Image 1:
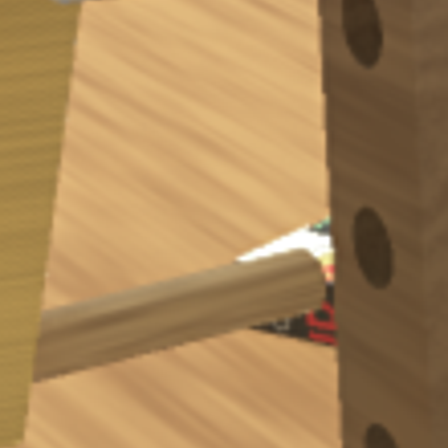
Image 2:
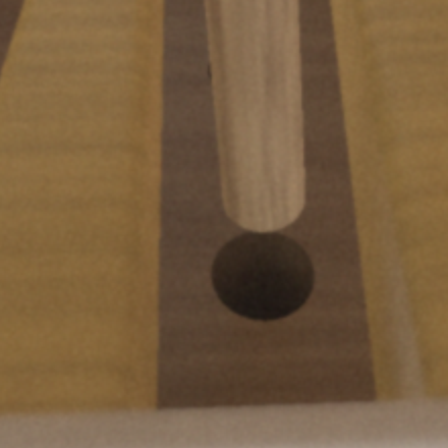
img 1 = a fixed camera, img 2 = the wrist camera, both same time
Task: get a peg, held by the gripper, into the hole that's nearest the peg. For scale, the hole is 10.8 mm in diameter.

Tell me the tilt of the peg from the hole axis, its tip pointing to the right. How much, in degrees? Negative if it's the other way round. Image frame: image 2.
4
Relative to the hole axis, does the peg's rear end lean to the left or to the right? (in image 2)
left
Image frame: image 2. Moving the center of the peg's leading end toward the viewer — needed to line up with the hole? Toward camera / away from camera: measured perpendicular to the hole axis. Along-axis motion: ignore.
yes
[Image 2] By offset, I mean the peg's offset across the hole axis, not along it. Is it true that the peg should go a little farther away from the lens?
No
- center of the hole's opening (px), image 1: [372, 248]
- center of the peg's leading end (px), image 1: [313, 276]
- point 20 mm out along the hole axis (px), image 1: [229, 277]
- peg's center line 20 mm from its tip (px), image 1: [175, 312]
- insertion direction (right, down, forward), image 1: [0.93, -0.17, 0.32]
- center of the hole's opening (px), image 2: [262, 274]
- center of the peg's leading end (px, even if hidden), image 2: [264, 203]
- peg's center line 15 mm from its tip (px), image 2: [257, 97]
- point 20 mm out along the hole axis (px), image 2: [269, 141]
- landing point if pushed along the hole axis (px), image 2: [261, 256]
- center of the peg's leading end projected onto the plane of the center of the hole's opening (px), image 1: [373, 264]
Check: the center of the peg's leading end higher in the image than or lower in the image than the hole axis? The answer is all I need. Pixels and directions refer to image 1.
lower
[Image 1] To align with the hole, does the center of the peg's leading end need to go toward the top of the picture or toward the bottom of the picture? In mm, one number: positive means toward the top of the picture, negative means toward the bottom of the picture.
2
